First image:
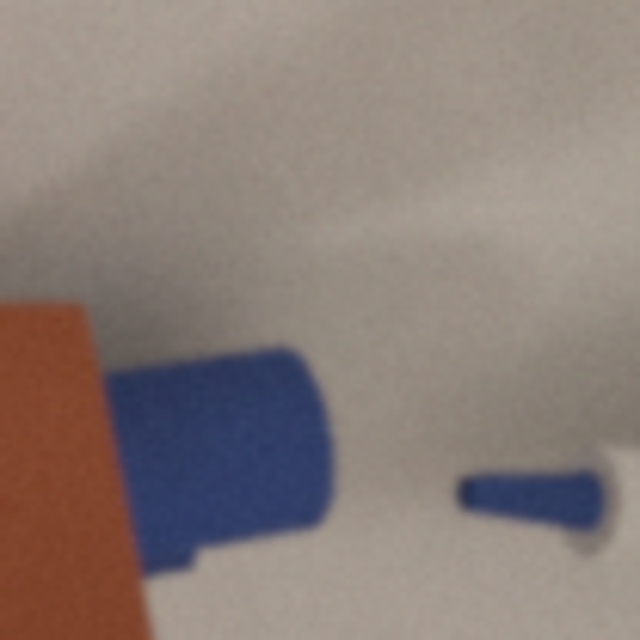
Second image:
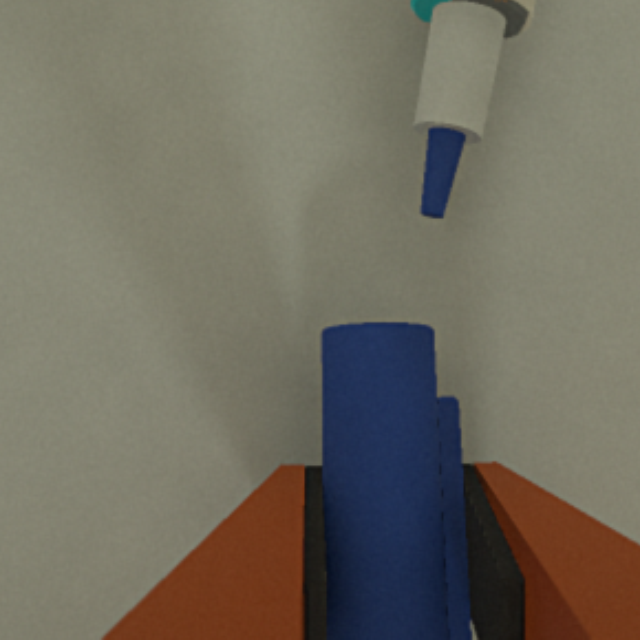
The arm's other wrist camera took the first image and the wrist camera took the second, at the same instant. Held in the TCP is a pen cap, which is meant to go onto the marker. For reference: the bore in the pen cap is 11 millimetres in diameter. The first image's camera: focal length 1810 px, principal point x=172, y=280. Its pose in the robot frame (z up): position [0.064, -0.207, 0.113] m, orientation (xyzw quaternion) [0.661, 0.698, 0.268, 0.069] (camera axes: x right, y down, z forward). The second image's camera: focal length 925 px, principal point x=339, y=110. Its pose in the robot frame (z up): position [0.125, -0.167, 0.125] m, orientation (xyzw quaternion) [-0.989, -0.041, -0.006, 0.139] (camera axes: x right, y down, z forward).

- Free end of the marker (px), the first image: x=465, y=493
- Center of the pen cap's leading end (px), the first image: x=300, y=436
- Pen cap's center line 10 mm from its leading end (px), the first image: x=168, y=458
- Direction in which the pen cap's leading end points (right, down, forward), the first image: [0.95, -0.13, 0.30]
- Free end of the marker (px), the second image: x=431, y=215
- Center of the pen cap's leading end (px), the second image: x=377, y=328
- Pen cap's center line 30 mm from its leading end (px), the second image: x=385, y=610
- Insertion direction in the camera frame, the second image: [0.21, -0.94, 0.27]
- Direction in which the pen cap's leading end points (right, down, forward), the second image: [-0.01, -0.94, 0.34]
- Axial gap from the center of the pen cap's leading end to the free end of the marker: 14.8 mm
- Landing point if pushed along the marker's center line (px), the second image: x=401, y=209
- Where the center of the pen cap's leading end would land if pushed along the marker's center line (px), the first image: x=480, y=450
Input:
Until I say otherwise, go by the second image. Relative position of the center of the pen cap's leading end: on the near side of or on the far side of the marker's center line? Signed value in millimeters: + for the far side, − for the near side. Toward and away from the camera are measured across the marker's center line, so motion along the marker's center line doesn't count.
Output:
-0.2
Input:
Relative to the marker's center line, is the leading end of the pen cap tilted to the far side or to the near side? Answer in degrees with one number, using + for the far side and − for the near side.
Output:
+3
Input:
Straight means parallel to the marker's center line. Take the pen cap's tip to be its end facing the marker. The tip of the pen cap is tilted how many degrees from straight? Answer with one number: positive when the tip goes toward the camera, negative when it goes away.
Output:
-3°
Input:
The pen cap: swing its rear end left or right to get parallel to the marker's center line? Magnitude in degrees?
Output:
Left, 13°
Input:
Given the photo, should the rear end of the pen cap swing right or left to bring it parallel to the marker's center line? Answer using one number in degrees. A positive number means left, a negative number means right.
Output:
+13
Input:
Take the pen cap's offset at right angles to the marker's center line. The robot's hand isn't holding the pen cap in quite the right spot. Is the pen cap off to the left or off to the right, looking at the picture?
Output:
It's off to the left.
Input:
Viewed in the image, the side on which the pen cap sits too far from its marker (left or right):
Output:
Left
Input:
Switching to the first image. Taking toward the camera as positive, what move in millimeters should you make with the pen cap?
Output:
-1.9 mm
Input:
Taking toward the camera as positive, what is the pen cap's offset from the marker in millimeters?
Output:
1.9 mm
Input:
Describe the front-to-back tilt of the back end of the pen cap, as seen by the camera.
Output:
Leaning away from the camera
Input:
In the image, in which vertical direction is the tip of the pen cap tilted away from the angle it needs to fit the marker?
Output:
Up
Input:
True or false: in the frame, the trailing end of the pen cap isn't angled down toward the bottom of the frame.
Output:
False
